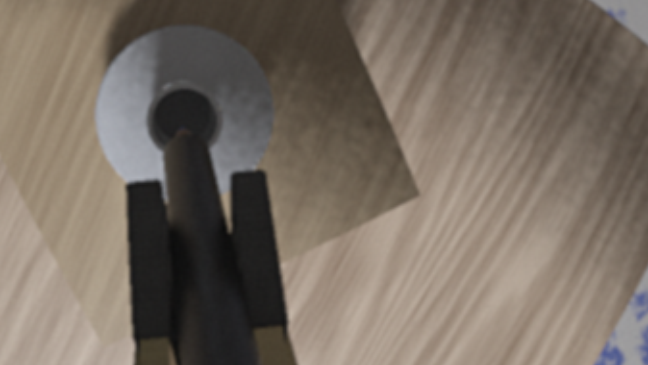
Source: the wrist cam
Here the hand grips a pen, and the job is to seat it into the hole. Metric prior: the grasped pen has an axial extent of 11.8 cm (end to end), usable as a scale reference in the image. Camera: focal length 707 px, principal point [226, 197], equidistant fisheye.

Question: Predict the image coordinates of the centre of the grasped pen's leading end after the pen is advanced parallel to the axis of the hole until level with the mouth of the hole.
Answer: [181, 125]
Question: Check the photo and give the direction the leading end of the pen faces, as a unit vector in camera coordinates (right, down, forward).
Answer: [-0.11, -0.44, 0.89]
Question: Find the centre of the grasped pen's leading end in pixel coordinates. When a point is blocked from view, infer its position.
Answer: [182, 129]
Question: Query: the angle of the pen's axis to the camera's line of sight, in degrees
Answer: 21°
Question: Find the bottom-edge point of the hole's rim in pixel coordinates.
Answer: [184, 153]
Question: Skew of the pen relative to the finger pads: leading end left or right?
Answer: Left
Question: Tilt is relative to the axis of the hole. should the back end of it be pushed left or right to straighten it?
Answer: left
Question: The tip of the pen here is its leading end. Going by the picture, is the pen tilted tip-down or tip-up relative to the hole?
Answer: tip-up
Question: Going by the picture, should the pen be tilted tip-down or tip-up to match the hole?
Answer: tip-down
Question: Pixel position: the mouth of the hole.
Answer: [184, 121]
